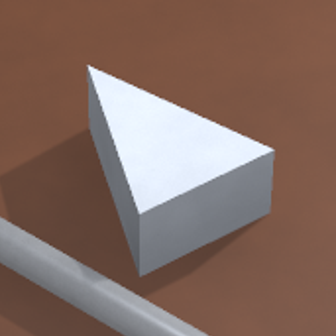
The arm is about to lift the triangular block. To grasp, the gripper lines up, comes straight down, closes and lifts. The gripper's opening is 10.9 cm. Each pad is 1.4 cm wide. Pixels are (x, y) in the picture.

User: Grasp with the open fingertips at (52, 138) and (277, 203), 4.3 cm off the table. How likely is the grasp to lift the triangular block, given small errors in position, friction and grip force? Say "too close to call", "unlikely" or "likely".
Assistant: unlikely
